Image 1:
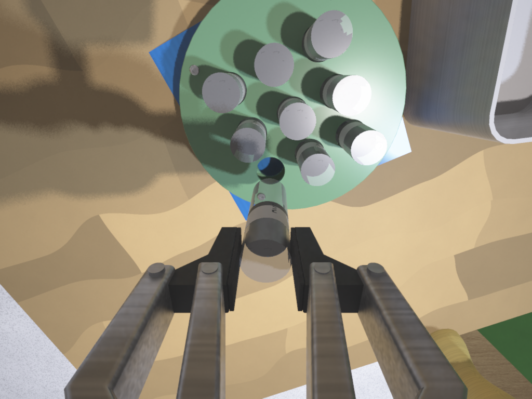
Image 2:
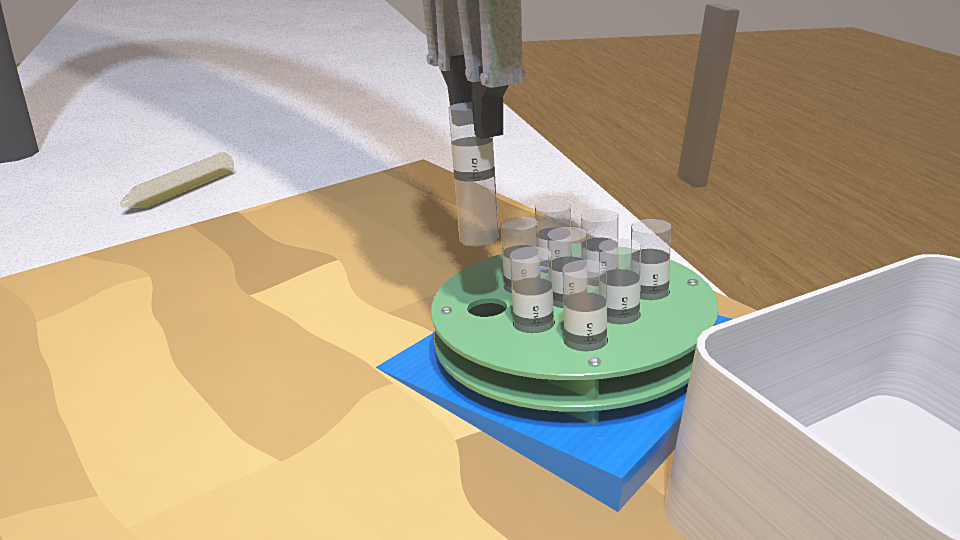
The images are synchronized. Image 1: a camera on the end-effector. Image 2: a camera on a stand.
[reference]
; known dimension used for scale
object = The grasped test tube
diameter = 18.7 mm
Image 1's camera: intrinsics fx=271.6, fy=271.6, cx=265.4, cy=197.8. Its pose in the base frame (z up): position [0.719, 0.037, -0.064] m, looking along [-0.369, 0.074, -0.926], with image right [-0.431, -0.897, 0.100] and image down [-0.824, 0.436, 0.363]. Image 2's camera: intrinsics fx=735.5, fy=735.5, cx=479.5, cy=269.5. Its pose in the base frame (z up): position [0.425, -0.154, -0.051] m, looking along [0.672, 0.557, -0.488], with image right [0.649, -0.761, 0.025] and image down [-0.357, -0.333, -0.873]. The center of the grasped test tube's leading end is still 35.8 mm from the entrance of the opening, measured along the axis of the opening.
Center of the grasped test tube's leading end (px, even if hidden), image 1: (269, 193)
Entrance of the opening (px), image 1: (270, 171)
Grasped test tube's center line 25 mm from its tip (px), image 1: (268, 213)
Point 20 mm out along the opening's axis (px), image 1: (270, 181)
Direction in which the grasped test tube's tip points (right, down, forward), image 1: [0.04, -0.40, 0.91]
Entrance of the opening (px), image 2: (487, 307)
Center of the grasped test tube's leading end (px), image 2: (479, 240)
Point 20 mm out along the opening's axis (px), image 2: (484, 270)
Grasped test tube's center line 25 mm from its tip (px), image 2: (475, 189)
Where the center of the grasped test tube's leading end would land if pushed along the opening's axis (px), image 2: (484, 307)
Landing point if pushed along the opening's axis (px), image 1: (269, 172)

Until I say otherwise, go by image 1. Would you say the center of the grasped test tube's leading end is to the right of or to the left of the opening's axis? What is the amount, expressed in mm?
Left, 0.7 mm

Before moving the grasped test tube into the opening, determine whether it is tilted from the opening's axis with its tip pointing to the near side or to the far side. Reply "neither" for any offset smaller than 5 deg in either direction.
neither

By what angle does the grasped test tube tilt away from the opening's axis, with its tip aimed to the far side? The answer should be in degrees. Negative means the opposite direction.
1

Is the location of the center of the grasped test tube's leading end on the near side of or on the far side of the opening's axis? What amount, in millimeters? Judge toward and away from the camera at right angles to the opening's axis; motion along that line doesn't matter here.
Far side, 1.0 mm

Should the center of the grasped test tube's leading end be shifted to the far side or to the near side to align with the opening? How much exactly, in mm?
Near side, 1.0 mm

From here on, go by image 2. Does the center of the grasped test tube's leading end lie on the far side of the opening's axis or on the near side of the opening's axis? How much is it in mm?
Far side, 0.2 mm
